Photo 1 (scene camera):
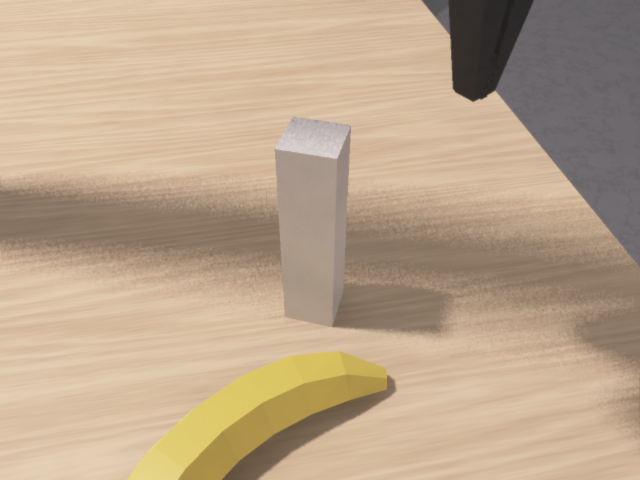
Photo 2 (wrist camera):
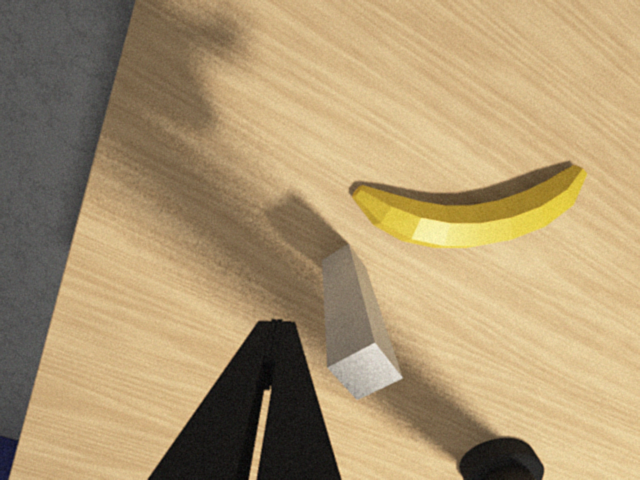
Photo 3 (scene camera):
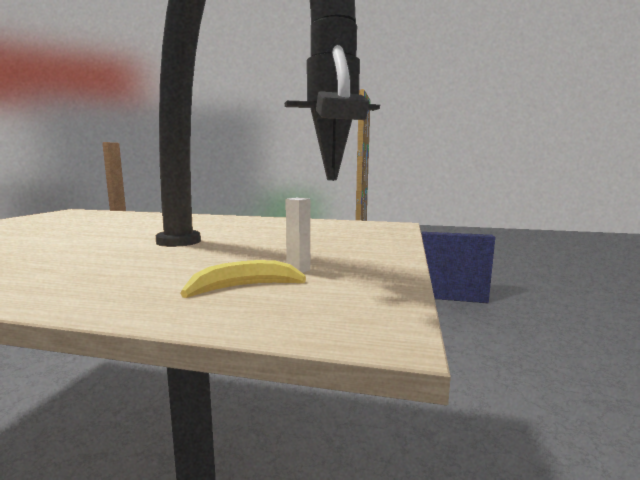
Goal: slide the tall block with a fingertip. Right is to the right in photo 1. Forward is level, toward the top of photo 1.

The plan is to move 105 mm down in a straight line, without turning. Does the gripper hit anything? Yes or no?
No
